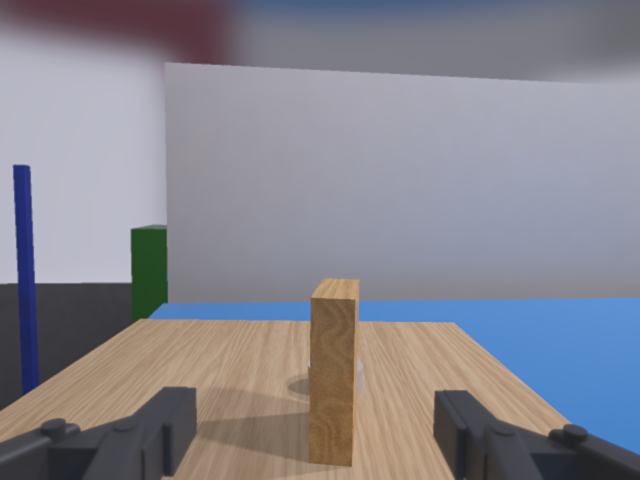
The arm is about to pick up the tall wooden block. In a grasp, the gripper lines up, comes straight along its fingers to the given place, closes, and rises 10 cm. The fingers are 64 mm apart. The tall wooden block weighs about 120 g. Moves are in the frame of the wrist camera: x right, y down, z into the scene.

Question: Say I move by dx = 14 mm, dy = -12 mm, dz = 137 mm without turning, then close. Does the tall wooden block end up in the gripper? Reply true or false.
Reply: false

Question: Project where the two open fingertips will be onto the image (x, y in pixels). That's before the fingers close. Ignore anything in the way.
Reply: [286, 297] and [395, 298]

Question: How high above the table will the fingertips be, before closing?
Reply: 105 mm

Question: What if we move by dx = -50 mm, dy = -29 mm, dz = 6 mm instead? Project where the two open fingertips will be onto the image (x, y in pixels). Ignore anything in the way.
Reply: [29, 300] and [254, 303]

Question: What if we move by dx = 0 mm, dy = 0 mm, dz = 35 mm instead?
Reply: [225, 371] and [407, 373]

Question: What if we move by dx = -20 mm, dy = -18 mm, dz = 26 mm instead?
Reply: [158, 325] and [351, 327]

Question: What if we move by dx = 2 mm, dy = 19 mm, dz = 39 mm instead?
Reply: [232, 421] and [409, 423]

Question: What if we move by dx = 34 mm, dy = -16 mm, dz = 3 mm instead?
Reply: [322, 347] and [552, 350]

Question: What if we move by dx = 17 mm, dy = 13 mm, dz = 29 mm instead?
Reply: [271, 415] and [461, 418]
